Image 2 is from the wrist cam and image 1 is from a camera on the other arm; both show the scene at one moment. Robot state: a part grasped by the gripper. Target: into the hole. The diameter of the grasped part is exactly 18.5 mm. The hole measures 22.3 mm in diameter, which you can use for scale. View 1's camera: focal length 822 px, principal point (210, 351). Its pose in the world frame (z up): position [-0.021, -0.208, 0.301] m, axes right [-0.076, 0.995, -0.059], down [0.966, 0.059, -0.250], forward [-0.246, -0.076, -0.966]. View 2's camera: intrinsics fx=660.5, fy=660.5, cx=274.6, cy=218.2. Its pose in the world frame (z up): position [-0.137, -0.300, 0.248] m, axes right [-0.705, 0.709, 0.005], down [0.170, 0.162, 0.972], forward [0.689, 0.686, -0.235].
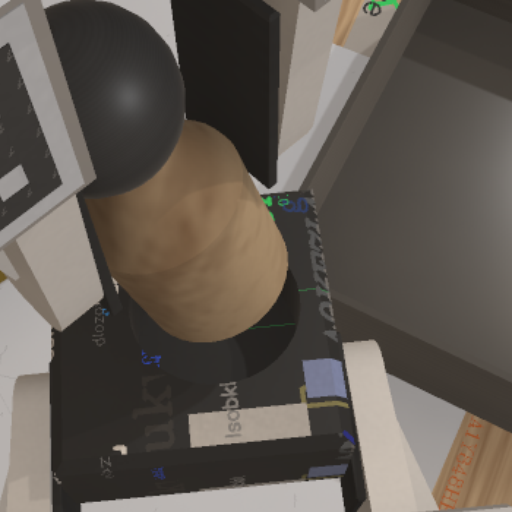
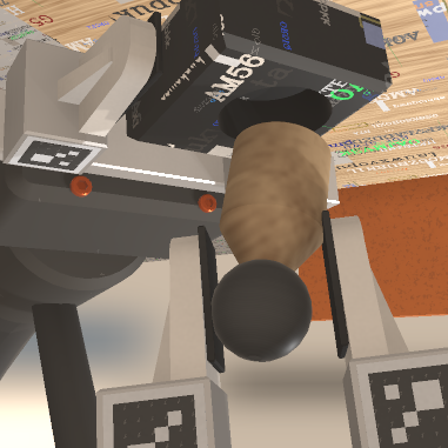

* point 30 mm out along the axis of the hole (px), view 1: (201, 165)
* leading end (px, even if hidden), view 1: (215, 274)
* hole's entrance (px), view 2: (275, 117)
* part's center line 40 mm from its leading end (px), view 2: (255, 353)
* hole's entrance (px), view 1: (214, 304)
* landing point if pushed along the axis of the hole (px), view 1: (217, 301)
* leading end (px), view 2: (282, 151)

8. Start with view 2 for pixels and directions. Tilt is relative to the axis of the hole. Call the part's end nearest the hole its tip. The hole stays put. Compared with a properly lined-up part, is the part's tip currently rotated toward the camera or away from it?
The tip is rotated 12° away from the camera.

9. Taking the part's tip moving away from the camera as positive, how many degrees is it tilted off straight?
12°
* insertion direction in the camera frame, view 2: [-0.11, -0.93, 0.34]
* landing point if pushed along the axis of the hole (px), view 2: (278, 116)
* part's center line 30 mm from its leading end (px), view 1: (103, 120)

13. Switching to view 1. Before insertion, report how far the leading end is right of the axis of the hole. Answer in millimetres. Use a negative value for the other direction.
0.4
